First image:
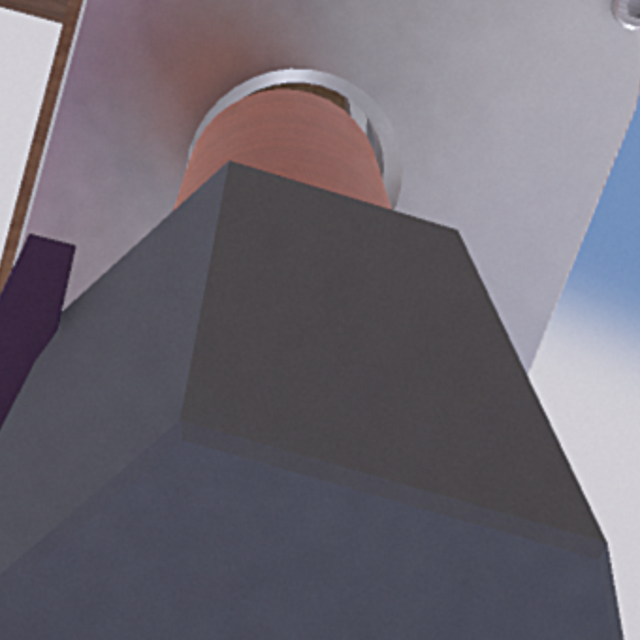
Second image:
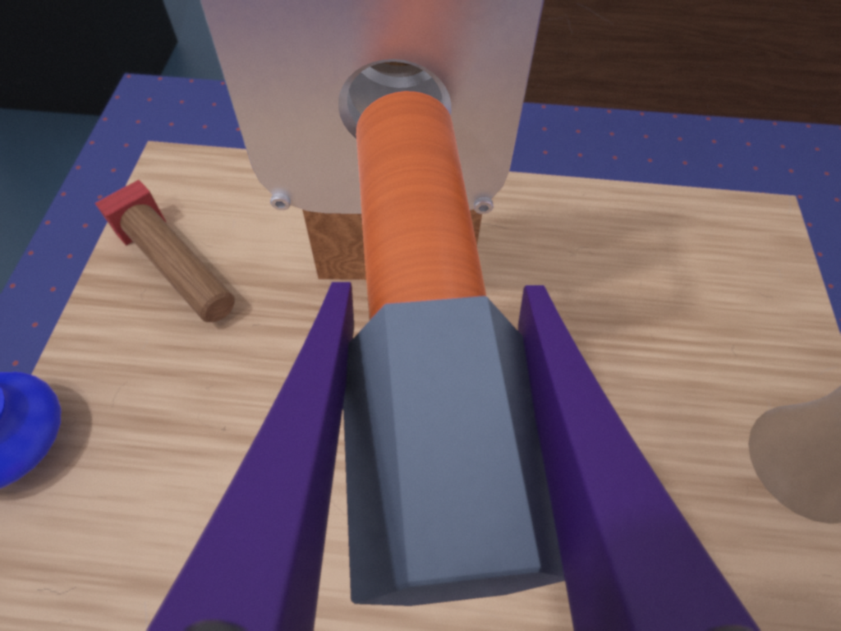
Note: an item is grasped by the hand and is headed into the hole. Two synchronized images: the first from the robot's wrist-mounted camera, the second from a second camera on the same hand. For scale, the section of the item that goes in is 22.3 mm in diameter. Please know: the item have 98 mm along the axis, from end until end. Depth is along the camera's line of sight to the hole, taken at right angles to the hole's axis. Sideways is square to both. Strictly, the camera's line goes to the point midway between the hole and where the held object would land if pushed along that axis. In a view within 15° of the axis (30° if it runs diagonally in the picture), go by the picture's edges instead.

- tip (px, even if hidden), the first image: x=283, y=180
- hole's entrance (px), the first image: x=294, y=176
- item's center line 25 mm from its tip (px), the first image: x=282, y=243
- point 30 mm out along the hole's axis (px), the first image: x=329, y=262
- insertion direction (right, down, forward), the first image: [-0.10, -0.31, 0.95]
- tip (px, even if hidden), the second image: x=404, y=126
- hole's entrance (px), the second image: x=394, y=110
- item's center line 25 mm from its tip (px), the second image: x=414, y=208
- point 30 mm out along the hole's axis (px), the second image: x=390, y=205
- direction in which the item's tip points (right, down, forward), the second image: [-0.11, -0.85, 0.51]
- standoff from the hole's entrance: 5.1 mm
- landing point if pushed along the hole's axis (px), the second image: x=404, y=111
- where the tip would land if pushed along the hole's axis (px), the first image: x=278, y=168
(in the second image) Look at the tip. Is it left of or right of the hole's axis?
right
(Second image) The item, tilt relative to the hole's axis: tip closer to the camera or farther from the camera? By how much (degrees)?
0°
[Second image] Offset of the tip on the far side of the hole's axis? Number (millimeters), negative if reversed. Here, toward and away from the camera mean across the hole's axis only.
0.4
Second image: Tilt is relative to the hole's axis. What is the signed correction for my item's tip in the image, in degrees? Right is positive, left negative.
7°
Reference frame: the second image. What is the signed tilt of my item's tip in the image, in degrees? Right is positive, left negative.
-7°
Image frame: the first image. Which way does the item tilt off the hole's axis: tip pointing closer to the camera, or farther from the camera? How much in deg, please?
4° farther
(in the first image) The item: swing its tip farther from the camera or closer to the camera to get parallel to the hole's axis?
closer
